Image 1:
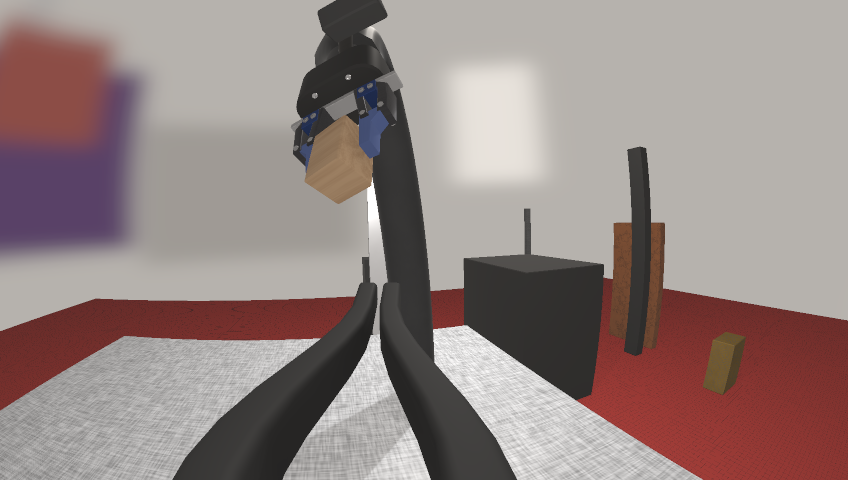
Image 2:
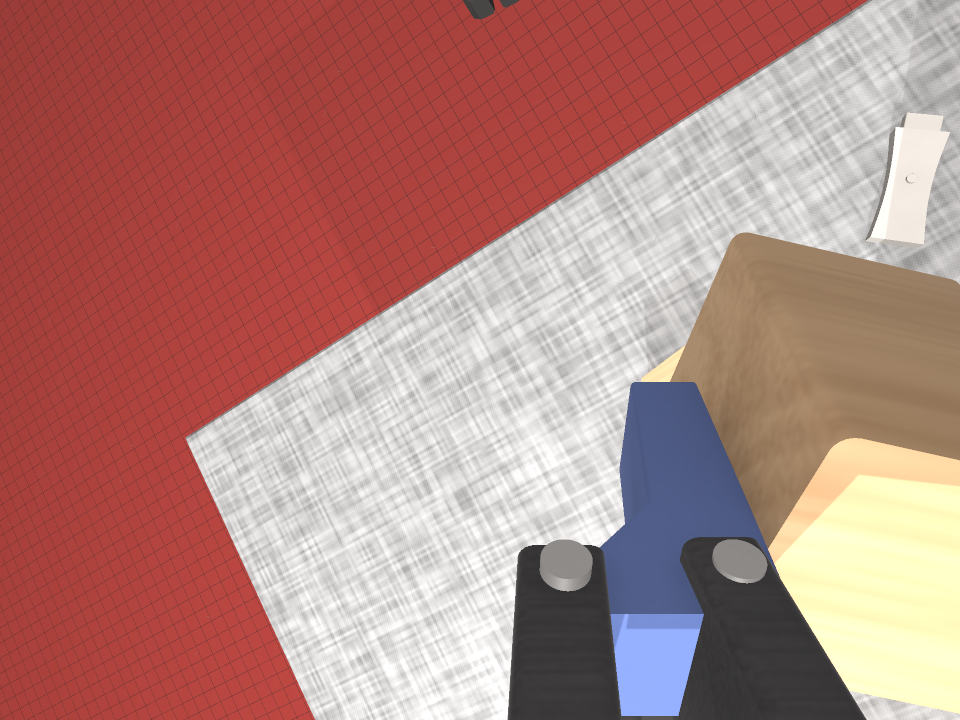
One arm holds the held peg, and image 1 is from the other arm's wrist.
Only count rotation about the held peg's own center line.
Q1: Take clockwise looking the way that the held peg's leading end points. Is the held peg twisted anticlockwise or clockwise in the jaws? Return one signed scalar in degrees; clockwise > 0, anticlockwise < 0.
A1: 11.5
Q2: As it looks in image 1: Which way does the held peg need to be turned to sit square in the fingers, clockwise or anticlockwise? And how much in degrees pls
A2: 11.5 degrees clockwise
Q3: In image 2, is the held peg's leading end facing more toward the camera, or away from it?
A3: Away
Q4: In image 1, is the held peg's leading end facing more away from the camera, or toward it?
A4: Toward
